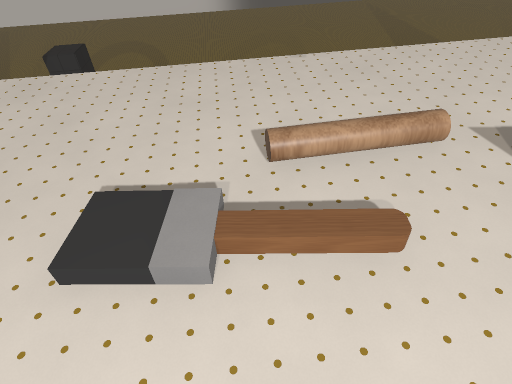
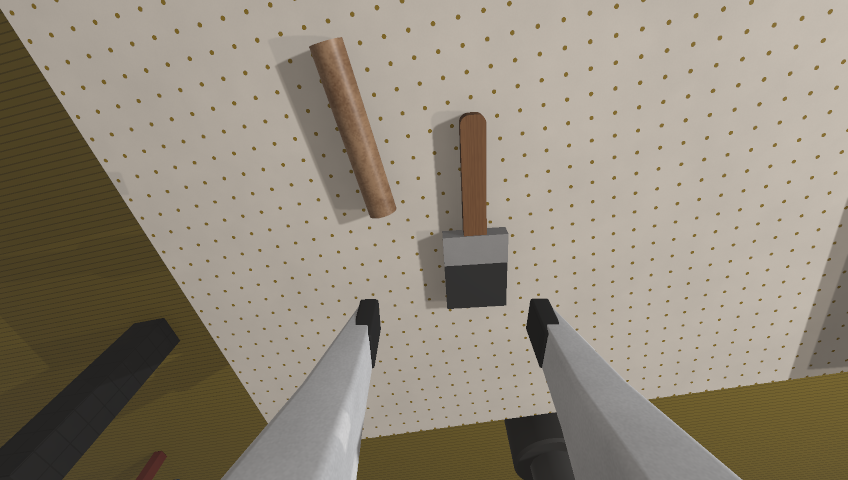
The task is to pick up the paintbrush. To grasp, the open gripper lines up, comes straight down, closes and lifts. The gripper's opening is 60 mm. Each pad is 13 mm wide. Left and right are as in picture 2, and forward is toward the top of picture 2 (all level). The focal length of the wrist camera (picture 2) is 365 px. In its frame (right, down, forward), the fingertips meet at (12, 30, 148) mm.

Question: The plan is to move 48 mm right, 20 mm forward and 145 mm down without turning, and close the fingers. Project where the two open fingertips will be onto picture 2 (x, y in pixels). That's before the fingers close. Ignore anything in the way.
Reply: (466, 166) and (548, 165)

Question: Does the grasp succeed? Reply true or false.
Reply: false
